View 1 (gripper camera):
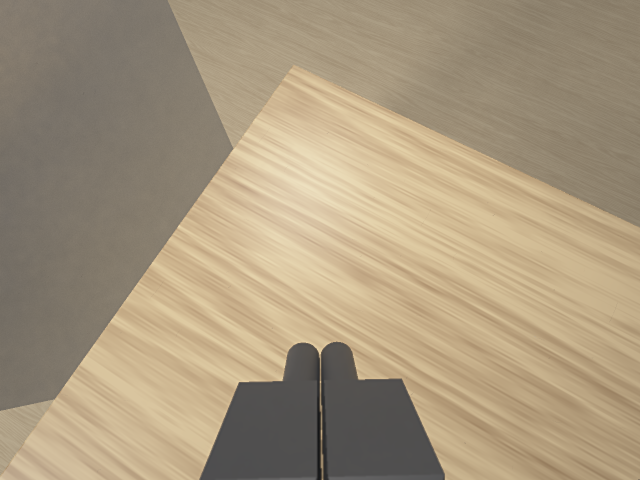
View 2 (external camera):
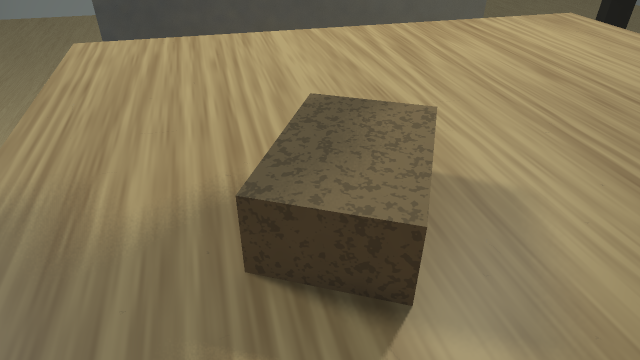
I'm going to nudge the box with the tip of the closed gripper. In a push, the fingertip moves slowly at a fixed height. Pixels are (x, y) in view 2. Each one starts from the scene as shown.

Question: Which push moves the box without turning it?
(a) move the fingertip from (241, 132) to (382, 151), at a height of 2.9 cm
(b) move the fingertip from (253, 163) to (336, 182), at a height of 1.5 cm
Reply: (b)
